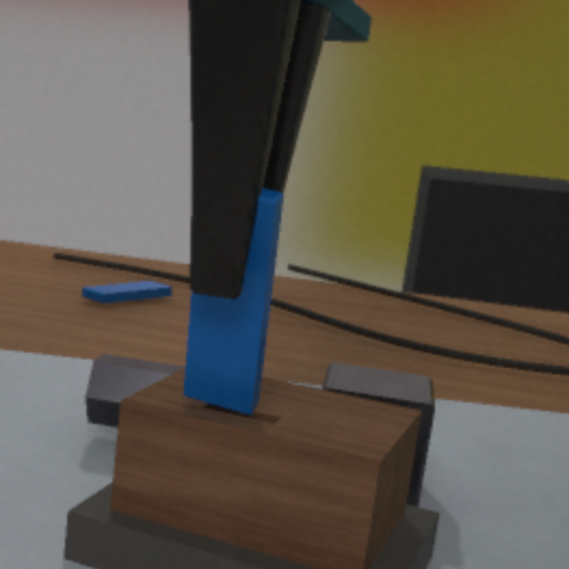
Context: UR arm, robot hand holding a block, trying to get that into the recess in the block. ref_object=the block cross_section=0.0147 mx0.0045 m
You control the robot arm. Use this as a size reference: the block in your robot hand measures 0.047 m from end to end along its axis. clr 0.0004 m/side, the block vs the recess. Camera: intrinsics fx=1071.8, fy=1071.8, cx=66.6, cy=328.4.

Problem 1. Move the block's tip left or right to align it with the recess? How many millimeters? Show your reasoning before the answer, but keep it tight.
Lower end at [220, 402], recess at [241, 412]
Gap along the axis ≈ 1.1 mm
Pushed straight in, it lands at [219, 407]
Its miss has a component of 21.8 px left
Scale that way ≈ 4.95 px/mm
Offset = 21.8 / 4.95 = 4.4 mm
Answer: Right, 4.4 mm
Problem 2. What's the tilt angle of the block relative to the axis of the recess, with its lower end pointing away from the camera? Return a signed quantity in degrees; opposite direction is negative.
+17
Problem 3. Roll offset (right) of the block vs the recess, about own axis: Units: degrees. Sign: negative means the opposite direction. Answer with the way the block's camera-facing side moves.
+1
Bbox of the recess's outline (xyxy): [201, 401, 281, 423]
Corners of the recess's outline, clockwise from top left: [201, 407], [210, 401], [281, 417], [273, 423]
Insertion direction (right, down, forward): [-0.08, 0.97, 0.23]
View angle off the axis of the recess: 73°
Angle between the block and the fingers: 22°
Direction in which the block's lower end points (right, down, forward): [-0.01, 0.86, 0.50]
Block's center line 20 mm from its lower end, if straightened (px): [232, 307]
